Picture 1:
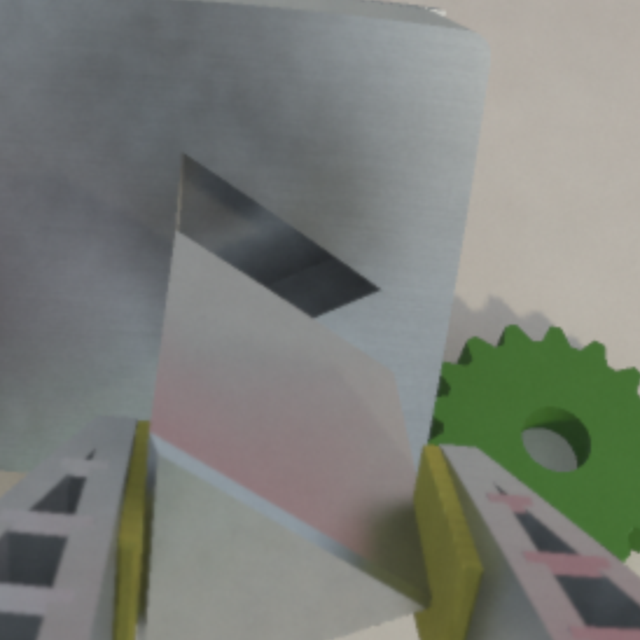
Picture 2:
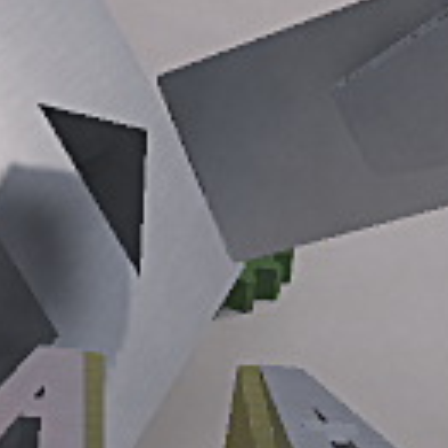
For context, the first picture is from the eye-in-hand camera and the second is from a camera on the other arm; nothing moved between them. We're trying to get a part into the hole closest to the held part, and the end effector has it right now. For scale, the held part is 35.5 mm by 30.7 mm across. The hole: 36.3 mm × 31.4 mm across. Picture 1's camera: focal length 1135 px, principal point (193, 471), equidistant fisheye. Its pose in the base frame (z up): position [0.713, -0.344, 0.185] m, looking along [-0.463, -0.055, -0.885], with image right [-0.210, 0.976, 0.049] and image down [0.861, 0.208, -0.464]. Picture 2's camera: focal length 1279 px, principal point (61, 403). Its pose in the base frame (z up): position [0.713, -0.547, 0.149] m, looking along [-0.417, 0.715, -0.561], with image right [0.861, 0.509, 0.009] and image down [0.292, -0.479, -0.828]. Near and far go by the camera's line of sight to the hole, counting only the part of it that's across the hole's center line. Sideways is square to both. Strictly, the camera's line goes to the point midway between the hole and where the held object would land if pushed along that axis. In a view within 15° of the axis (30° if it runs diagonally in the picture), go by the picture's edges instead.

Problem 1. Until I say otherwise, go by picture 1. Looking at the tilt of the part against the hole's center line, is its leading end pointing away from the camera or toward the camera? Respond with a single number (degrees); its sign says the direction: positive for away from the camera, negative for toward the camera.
-7
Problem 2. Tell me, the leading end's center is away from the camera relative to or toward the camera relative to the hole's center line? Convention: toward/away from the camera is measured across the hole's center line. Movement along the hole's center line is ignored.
away
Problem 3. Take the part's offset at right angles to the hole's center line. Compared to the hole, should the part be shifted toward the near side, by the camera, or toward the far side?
Toward the near side, 4.9 mm.
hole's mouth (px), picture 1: (242, 276)
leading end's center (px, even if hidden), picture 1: (243, 355)
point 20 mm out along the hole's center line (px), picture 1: (244, 323)
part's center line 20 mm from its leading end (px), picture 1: (243, 436)
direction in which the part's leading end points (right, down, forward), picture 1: [0.04, -0.57, 0.82]
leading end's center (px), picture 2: (209, 152)
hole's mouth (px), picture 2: (110, 170)
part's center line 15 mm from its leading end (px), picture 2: (286, 126)
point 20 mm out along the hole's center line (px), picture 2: (200, 125)
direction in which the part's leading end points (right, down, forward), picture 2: [-0.83, 0.18, 0.53]
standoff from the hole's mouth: 19.0 mm
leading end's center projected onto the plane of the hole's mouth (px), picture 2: (124, 192)
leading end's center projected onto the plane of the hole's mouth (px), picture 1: (241, 307)
